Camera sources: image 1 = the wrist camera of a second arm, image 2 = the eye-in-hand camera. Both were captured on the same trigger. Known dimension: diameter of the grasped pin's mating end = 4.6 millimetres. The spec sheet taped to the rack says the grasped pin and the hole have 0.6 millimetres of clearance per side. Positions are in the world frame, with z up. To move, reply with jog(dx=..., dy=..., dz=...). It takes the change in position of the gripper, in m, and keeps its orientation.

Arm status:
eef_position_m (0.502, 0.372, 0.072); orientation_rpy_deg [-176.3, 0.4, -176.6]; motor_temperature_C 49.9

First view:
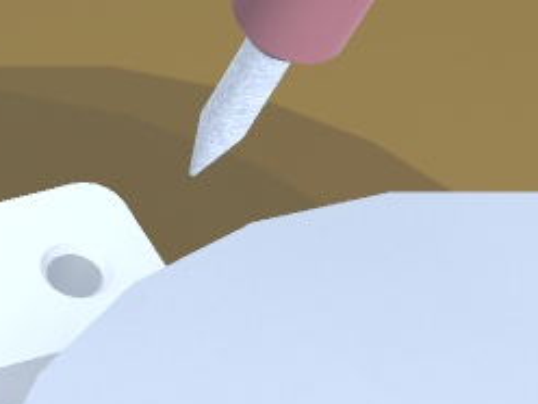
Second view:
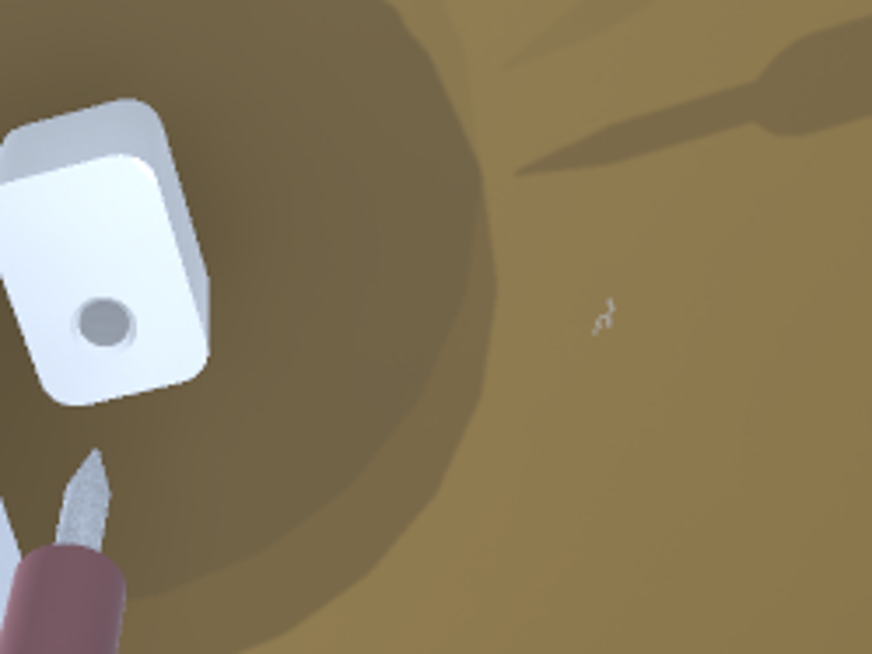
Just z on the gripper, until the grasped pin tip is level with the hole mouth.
jog(dx=0.000, dy=0.000, dz=-0.013)
